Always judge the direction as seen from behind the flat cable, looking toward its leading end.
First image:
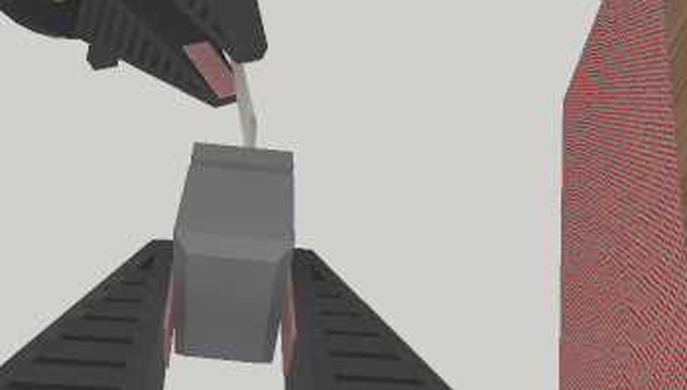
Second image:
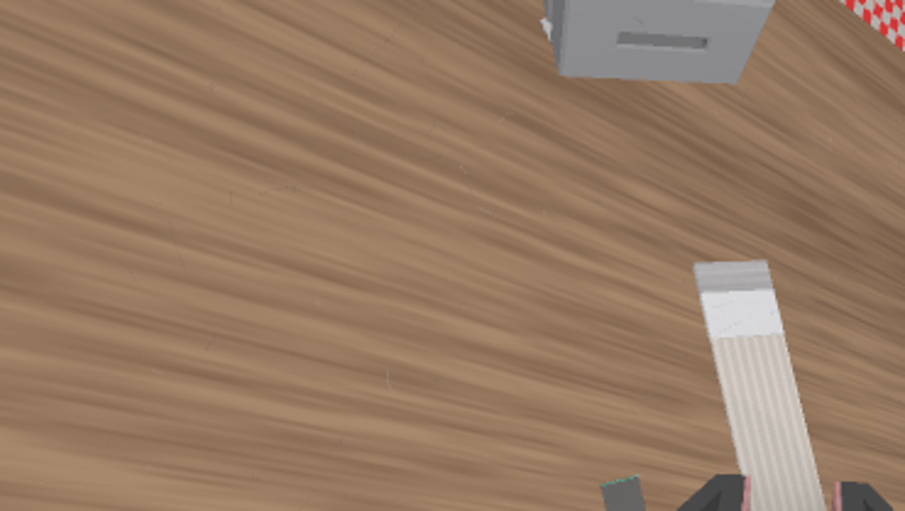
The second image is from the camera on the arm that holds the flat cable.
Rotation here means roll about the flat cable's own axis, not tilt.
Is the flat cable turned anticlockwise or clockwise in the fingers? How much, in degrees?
Clockwise, 17°
